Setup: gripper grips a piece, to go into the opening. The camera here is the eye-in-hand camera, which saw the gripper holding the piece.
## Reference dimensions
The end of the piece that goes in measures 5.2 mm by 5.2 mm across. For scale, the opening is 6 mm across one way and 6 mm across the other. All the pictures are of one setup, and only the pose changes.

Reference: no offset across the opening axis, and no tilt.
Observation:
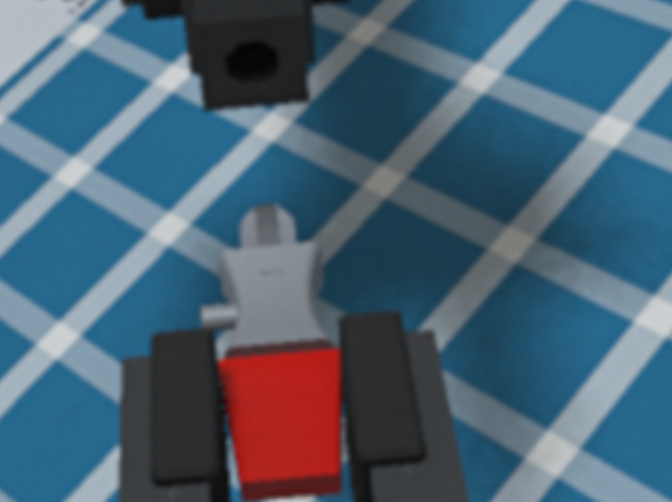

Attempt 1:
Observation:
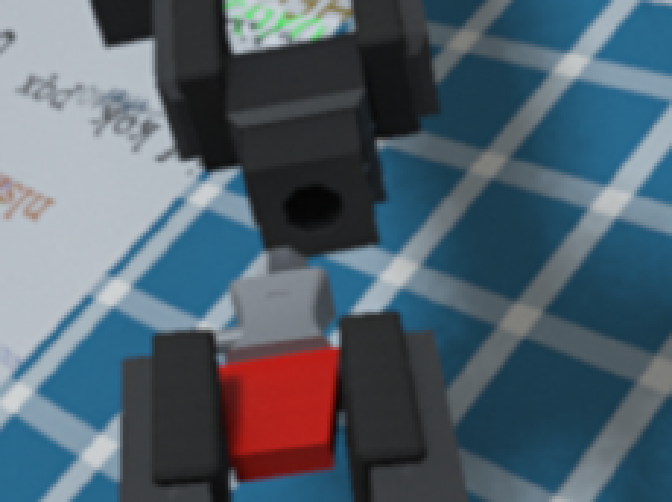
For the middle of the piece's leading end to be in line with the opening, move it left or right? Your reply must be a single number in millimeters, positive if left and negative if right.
-3.6
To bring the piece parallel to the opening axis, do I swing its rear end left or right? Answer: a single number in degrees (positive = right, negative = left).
+1.8
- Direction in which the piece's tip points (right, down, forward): [0.01, -0.38, 0.92]

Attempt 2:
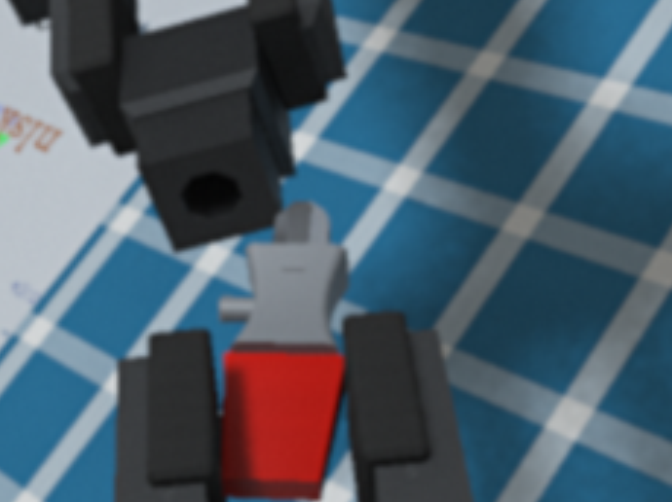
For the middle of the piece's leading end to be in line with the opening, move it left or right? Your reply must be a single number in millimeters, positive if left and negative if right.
+9.2
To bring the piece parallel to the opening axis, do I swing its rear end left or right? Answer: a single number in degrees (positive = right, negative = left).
+8.8
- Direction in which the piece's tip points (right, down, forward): [0.10, -0.62, 0.78]

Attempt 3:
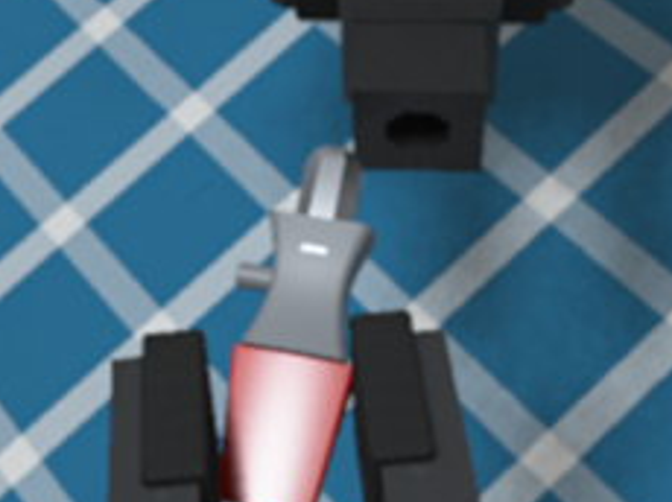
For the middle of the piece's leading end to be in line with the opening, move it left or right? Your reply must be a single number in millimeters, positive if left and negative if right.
-7.4
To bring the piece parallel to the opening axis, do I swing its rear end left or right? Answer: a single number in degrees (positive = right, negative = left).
+8.4
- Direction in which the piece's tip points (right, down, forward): [0.21, -0.90, 0.39]

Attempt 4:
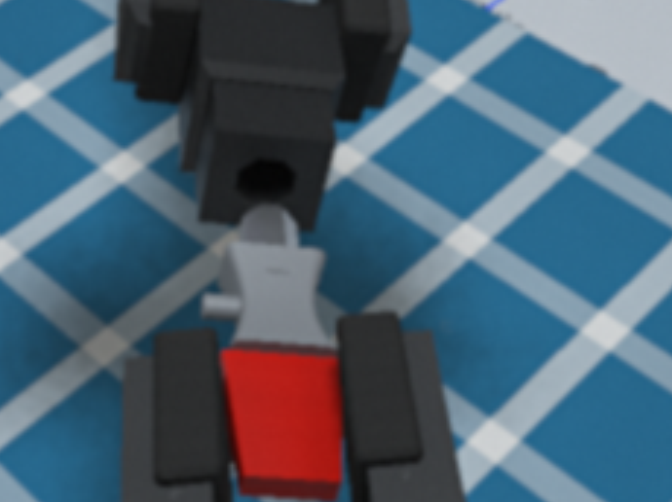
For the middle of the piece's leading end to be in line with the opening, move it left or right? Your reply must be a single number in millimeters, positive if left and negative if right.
-0.3
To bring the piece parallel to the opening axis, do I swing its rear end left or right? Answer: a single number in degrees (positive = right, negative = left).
0.0
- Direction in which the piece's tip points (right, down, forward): [-0.06, -0.61, 0.79]

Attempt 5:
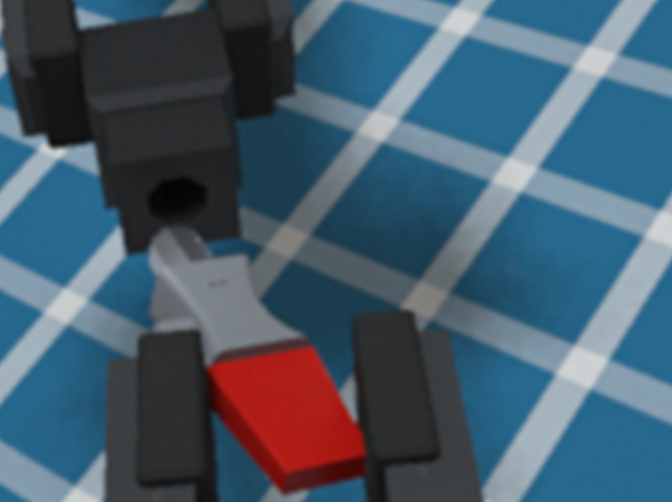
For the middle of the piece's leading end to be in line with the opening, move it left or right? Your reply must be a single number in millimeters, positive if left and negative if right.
-1.6
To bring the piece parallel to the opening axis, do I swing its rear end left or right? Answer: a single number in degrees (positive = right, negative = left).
-16.9
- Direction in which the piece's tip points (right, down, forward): [-0.45, -0.50, 0.74]

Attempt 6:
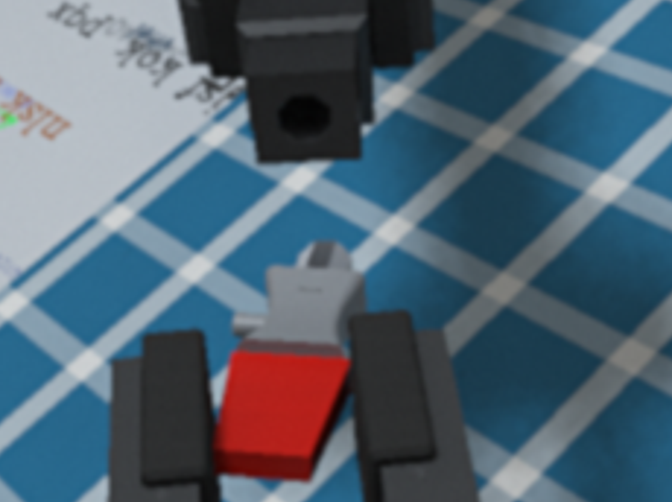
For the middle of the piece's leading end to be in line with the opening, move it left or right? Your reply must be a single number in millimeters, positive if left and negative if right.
+3.2
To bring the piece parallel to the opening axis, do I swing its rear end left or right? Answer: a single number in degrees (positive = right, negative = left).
+8.9
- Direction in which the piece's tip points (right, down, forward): [0.20, -0.42, 0.89]

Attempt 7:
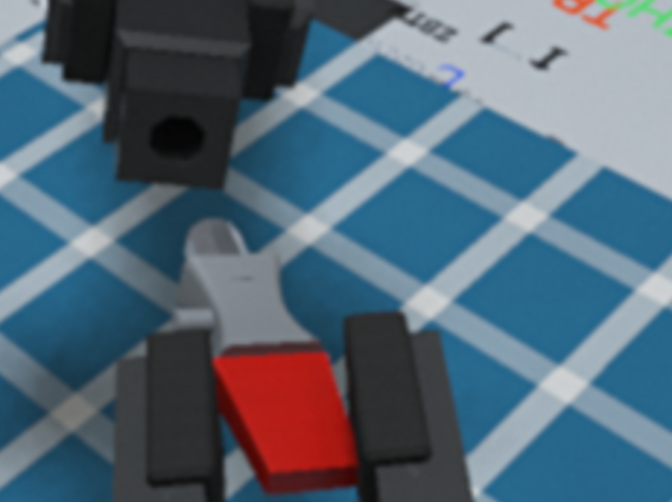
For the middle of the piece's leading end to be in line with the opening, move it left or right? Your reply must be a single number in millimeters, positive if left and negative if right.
+2.7
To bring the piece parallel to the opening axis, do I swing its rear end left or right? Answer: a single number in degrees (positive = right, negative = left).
-12.8
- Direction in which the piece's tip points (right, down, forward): [-0.30, -0.54, 0.79]
